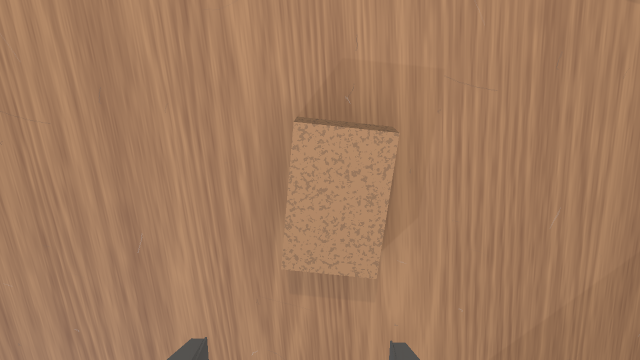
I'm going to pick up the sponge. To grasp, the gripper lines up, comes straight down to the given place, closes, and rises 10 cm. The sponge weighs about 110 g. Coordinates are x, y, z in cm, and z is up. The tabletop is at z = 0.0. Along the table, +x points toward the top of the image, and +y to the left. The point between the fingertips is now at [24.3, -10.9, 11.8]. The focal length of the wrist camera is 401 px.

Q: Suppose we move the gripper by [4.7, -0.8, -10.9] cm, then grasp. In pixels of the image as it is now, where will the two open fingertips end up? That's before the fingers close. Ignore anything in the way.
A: [266, 169] and [380, 171]

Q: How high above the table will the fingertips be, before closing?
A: 0.9 cm

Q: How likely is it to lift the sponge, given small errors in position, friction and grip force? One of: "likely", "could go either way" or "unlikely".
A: unlikely
